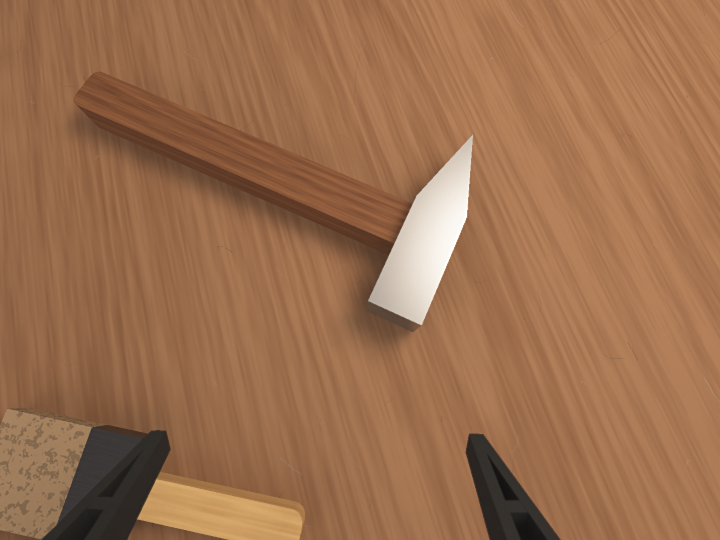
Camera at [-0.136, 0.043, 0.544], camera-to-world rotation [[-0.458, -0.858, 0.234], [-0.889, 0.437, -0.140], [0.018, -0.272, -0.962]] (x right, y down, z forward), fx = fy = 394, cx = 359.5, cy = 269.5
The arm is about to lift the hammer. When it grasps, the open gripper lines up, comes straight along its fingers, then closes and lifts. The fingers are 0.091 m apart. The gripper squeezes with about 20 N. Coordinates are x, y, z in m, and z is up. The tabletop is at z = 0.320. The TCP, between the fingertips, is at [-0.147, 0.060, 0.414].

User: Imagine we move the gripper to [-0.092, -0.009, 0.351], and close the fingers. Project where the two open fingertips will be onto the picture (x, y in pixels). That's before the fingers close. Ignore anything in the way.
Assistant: [315, 252] and [490, 255]

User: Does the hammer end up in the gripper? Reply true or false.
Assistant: false

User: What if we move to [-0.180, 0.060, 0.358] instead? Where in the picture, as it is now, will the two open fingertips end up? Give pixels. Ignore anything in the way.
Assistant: [255, 495] and [470, 497]

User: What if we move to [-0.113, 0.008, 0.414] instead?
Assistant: [280, 269] and [544, 273]

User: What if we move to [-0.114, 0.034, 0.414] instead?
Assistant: [208, 306] and [480, 310]

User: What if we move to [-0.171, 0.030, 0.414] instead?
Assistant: [290, 465] and [590, 467]

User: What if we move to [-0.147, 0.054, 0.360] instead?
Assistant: [238, 414] and [445, 417]

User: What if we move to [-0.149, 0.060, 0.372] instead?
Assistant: [217, 429] and [440, 432]

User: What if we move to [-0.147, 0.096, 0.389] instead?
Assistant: [103, 480] and [361, 482]

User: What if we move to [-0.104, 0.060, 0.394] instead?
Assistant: [153, 322] and [392, 325]
